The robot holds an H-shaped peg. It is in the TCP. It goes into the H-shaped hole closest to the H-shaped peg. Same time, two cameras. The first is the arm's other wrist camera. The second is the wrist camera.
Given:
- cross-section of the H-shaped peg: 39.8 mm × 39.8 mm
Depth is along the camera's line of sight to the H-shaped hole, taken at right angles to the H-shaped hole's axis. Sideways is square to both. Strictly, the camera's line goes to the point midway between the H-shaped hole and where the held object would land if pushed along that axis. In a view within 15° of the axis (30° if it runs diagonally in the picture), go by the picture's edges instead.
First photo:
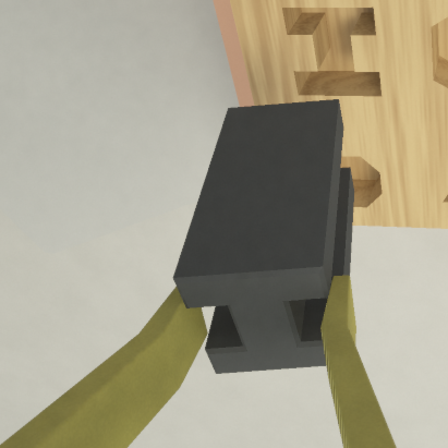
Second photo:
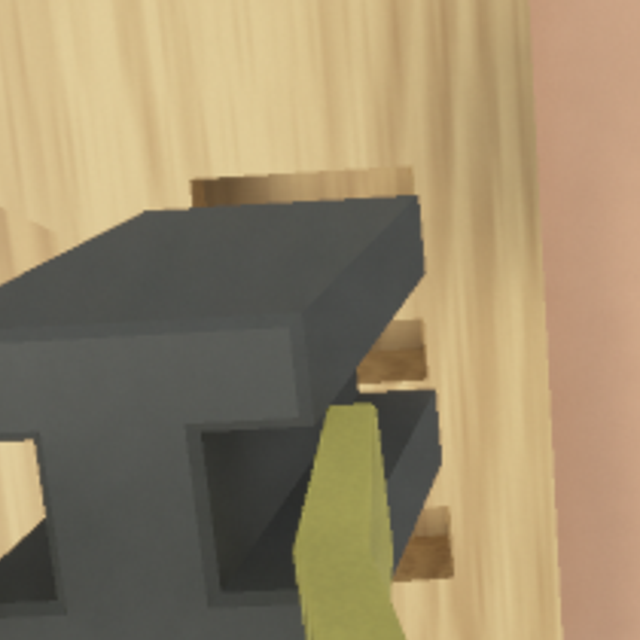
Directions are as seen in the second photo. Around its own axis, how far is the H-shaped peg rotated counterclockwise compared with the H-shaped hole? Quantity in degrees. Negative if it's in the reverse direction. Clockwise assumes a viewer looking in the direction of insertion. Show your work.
Across its leading end, its midline runs from (283, 209) to (311, 459)
Matched to the H-shaped hole, that would run from (286, 209) to (308, 460)
So it's rolled about 1° counterclockwise
Final answer: +1
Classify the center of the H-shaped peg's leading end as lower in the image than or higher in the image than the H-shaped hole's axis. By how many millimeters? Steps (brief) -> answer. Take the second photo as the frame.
Leading end at (297, 337), H-shaped hole at (311, 281)
Gap along the axis ≈ 73.0 mm
Pushed straight in, it lands at (307, 249)
Its miss has a component of 32.4 px up in the image
Scale that way ≈ 5.39 px/mm
Offset = 32.4 / 5.39 = 6.0 mm
Final answer: 6.0 mm higher
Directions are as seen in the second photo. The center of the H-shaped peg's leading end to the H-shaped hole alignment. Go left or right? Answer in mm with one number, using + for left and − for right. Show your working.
Leading end at (297, 337), H-shaped hole at (311, 281)
Gap along the axis ≈ 73.0 mm
Pushed straight in, it lands at (307, 249)
Its miss has a component of 2.6 px left
Scale that way ≈ 5.48 px/mm
Offset = 2.6 / 5.48 = 0.5 mm
Final answer: -0.5
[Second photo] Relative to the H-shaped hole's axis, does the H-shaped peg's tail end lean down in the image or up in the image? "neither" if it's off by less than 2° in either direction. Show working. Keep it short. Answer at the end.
Leading end at (297, 337)
50 mm back along its center line: (220, 419)
If it were straight, that would be at (287, 427)
The difference has a component of 8.8 px up in the image
At about 7.92 px/mm, that's 8.8 / 7.92 = 1.1 mm
Its tail end leans asin(1.1 / 50) = 1° that way, so its leading end points down in the image
Final answer: neither
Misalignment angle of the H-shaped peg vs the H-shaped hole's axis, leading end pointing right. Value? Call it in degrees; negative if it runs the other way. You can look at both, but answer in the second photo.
+9
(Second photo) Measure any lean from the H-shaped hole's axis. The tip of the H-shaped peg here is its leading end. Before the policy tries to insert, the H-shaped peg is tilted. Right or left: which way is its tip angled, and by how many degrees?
Right, 9 degrees
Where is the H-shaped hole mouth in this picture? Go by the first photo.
(333, 53)
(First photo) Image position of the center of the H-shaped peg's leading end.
(295, 150)
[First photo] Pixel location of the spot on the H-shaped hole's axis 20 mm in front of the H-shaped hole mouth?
(323, 73)
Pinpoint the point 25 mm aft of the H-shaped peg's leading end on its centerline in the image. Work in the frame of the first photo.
(288, 188)
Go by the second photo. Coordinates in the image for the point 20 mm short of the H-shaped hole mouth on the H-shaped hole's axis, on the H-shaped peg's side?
(309, 304)
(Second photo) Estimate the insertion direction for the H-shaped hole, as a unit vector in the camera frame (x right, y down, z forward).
[-0.12, -0.31, 0.94]
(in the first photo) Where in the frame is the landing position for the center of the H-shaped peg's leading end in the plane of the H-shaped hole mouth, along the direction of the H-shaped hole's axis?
(336, 66)
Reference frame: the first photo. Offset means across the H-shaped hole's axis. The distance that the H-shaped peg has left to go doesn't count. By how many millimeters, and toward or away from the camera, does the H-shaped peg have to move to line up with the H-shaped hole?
5.0 mm toward the camera.
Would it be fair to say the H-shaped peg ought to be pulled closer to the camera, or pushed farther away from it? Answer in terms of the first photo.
pulled
